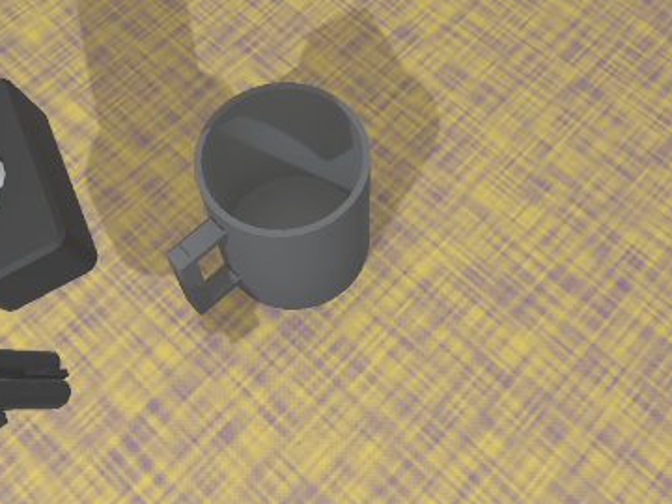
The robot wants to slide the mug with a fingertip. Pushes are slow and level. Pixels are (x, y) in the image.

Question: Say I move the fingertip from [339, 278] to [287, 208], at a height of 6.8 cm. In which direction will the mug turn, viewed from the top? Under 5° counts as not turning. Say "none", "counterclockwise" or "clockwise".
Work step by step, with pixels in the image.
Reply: In the image, it goes mostly up.
The center of mass is at [281, 214]. Projected to the push's height, it's at [277, 191].
The push's line passes through the center of mass.
Pushing up, through the center of mass, slides it with almost no turn.
Answer: none
